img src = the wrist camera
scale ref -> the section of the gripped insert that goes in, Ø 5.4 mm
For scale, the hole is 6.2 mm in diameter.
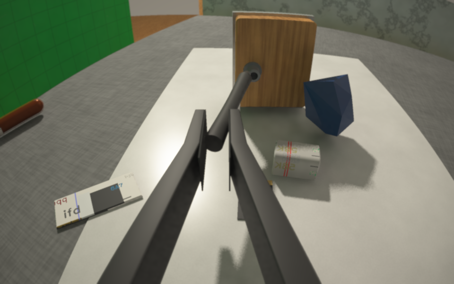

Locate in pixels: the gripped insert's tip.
(247, 74)
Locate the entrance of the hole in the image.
(253, 76)
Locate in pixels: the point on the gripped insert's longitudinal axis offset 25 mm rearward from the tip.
(239, 88)
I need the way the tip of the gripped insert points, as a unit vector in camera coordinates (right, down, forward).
[0.25, -0.59, 0.77]
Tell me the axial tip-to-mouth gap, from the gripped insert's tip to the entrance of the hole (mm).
3.2 mm
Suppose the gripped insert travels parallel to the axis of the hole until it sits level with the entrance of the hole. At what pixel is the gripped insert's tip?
(246, 72)
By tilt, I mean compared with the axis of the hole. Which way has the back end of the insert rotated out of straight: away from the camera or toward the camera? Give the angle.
Toward the camera, 3.4°
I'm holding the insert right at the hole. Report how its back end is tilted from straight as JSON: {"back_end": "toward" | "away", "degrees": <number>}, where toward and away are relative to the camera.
{"back_end": "toward", "degrees": 3.4}
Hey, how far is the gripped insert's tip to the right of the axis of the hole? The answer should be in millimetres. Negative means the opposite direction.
-4.4
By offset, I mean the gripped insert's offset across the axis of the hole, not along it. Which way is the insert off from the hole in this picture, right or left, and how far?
Left, 4.4 mm
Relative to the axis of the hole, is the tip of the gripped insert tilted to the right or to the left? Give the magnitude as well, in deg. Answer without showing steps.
right, 13.9 degrees
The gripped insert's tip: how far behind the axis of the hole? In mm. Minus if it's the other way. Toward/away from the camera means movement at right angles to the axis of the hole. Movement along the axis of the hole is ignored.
-3.9
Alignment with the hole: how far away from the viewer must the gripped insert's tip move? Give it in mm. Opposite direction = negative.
3.9
